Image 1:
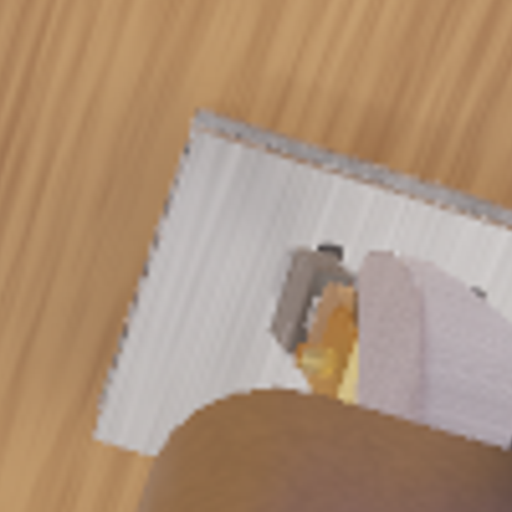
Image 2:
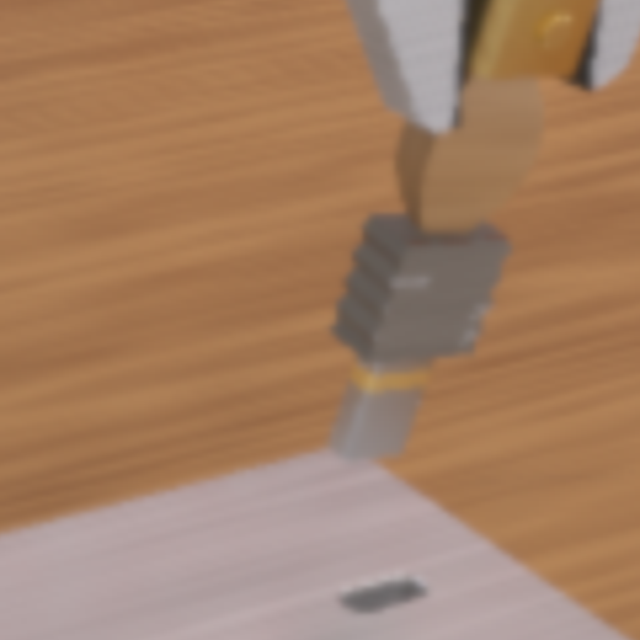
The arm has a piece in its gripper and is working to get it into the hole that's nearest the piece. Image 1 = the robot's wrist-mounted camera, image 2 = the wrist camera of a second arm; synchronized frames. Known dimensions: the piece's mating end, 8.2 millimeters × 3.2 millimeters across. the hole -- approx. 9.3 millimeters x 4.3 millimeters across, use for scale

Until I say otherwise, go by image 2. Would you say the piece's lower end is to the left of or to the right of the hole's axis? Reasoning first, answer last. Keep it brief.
Tip at (364, 449), hole at (383, 593)
Gap along the axis ≈ 11.5 mm
Pushed straight in, it lands at (351, 554)
Its miss has a component of 36.9 px to the left
Scale that way ≈ 10.22 px/mm
Offset = 36.9 / 10.22 = 3.6 mm
So: Left
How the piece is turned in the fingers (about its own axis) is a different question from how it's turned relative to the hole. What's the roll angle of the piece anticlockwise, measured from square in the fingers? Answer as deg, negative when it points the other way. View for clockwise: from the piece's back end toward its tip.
-1
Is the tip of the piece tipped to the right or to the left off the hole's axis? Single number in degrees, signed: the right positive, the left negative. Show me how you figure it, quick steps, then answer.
Tip at (364, 449)
30 mm back along its center line: (463, 161)
If it were straight, that would be at (402, 150)
The difference has a component of 61.8 px to the right
At about 11.09 px/mm, that's 61.8 / 11.09 = 5.6 mm
Its back end leans asin(5.6 / 30) = 11° that way, so its tip points to the left
So: -11
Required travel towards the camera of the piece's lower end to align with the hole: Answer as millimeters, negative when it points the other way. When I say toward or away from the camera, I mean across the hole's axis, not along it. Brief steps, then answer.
Image 2: tip at (364, 449), hole at (383, 593)
Image 1: tip at (286, 272), hole at (323, 270)
Let g be the gap along the axis, d the offset away from image 2's camera, and s the offset to the right in image 2
s ≈ -3.6 mm
In image 2 it looks 13.4 mm out along the axis: 0.87 g + 0.49 d = 13.4
In image 1 it looks -0.7 mm out along the axis: 0.37 g - 0.88 d - 0.3 s = -0.7
Solving: g = 11.5 mm, d = 6.9 mm
So: 6.9
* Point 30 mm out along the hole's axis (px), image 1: (338, 346)
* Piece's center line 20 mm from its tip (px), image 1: (315, 310)
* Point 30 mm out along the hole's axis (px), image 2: (422, 305)
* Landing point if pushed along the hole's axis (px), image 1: (283, 246)
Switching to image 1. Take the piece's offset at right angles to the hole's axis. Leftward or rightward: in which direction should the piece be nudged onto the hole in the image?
Rightward
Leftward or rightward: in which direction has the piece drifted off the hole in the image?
Leftward
